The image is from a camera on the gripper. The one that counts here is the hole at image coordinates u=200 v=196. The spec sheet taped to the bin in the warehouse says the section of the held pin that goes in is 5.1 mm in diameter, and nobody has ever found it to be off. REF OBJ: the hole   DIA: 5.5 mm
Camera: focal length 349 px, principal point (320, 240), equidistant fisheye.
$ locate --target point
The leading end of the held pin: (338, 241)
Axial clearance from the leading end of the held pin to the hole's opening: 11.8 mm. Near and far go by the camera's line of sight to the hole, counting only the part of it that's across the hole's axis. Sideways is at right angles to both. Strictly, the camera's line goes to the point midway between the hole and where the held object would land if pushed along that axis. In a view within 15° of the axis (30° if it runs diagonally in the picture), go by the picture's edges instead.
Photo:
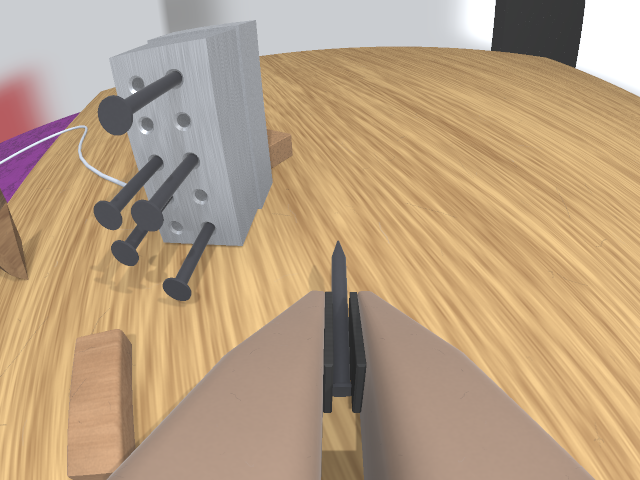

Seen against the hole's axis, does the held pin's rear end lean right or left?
right

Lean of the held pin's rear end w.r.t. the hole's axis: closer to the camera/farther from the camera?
farther

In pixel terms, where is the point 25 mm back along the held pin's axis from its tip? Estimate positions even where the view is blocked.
(339, 300)

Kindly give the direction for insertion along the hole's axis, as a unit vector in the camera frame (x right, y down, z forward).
[0.10, -0.63, 0.77]

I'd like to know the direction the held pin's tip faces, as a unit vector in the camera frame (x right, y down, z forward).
[0.01, -0.76, 0.64]

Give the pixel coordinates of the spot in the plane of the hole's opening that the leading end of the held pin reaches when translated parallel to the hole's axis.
(339, 222)
